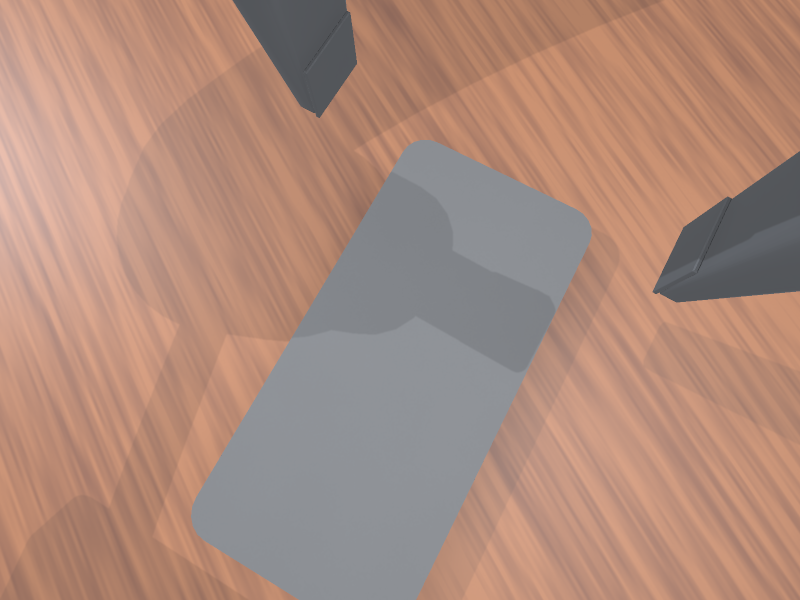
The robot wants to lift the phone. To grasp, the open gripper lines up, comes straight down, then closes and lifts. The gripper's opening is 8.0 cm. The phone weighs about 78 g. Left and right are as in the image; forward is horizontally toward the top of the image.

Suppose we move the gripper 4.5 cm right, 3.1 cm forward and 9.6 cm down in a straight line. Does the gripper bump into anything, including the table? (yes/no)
yes
